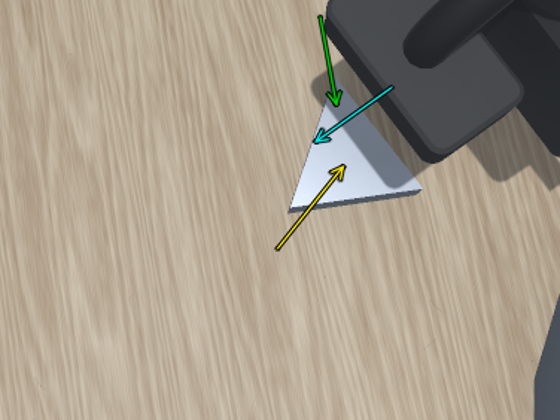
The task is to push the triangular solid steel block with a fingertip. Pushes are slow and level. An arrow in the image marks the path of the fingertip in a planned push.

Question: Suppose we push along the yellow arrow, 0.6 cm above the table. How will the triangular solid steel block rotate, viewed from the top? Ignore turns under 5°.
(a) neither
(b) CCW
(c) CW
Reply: c
